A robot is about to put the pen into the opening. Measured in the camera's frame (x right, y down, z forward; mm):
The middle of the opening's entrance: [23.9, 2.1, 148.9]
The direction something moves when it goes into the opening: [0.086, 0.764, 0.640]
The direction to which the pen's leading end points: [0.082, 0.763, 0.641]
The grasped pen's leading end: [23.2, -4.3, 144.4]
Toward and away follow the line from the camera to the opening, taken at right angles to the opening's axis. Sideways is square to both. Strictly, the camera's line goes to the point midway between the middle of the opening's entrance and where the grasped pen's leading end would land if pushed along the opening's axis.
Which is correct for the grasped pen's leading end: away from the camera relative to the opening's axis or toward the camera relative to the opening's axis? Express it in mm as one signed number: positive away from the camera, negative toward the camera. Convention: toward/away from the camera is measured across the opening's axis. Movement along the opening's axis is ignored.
0.6
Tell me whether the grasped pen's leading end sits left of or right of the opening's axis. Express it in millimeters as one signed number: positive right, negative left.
-0.2
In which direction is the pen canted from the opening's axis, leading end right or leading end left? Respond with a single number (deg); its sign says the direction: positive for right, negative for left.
0
